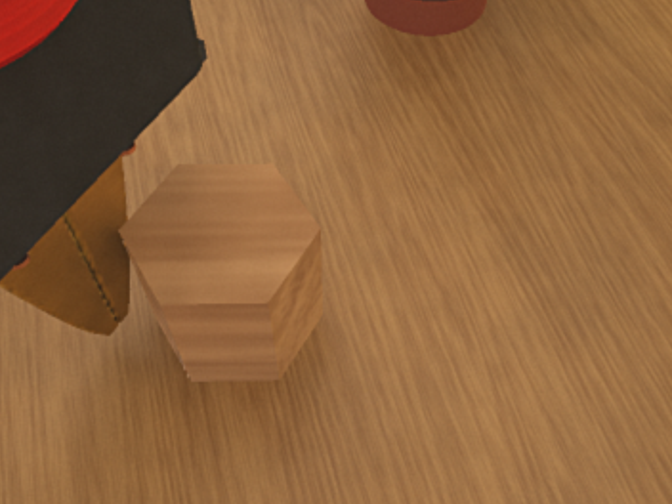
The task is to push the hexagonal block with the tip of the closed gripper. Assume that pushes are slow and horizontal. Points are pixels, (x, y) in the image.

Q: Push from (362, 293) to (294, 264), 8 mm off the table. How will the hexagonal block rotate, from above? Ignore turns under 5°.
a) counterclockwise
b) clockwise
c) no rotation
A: a
